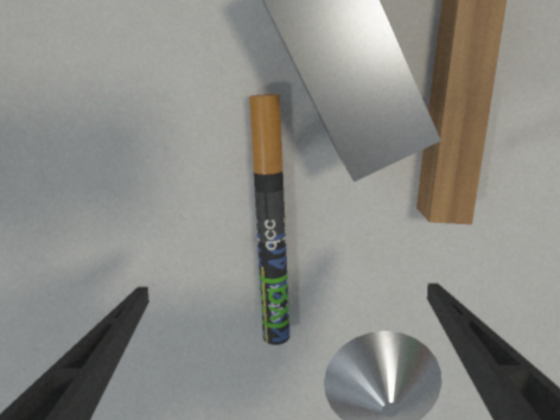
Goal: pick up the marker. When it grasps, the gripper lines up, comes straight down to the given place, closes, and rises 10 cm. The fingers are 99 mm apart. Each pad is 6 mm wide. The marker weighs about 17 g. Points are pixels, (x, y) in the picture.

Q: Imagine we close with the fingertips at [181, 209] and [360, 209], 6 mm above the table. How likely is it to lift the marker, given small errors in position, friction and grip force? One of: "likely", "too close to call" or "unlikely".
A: likely
